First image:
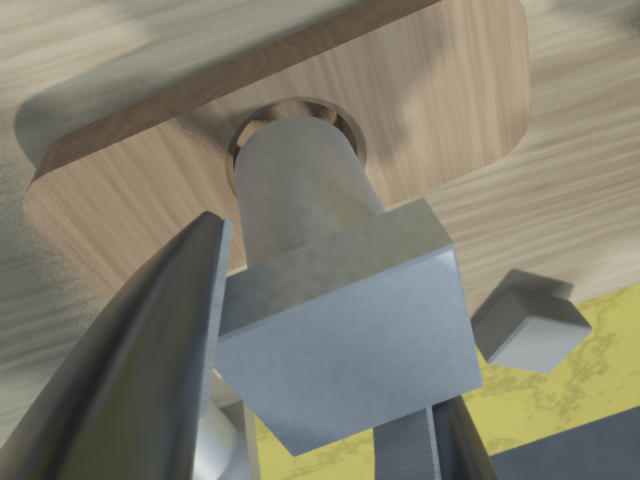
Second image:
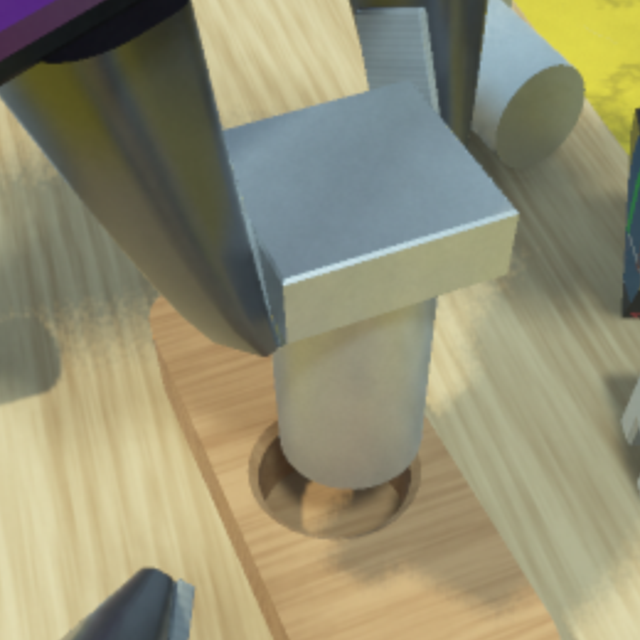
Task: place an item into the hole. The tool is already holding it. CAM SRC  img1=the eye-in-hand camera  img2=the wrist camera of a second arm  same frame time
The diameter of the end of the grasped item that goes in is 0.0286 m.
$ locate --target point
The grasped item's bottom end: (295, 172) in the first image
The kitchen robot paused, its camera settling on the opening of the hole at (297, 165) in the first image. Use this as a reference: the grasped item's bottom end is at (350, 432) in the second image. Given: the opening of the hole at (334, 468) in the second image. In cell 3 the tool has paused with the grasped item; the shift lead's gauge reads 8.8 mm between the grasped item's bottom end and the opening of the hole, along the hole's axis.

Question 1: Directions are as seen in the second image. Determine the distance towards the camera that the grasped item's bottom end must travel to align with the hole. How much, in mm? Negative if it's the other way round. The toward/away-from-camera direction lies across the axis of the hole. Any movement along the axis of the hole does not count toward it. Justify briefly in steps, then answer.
The second image: tip at (350, 432), hole at (334, 468)
The first image: tip at (295, 172), hole at (297, 165)
Let g be the gap along the axis, d the offset away from the second image's camera, and s the offset to the right in the second image
s ≈ 3.1 mm
In the second image it looks 7.2 mm out along the axis: 0.63 g + 0.78 d - 0.01 s = 7.2
In the first image it looks -1.0 mm across the axis (right is positive): -0.94 d + 0.34 s = -1.0
Solving: g = 8.8 mm, d = 2.2 mm
Answer: 2.2
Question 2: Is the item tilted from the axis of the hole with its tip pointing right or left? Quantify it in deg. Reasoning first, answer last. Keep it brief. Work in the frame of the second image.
Tip at (350, 432)
50 mm back along its center line: (351, 212)
If it were straight, that would be at (359, 211)
The difference has a component of 7.2 px left
At about 6.58 px/mm, that's 7.2 / 6.58 = 1.1 mm
Its tail end leans asin(1.1 / 50) = 1° that way, so its tip points right
Answer: Right, 1°
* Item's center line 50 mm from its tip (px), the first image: (348, 335)
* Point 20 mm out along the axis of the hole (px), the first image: (312, 209)
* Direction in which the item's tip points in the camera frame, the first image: [-0.20, -0.63, 0.75]
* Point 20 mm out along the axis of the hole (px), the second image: (335, 400)
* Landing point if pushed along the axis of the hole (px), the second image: (349, 460)
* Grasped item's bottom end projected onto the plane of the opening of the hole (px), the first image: (289, 154)
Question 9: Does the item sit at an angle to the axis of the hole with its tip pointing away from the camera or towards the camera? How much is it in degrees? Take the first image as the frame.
Towards, 1°
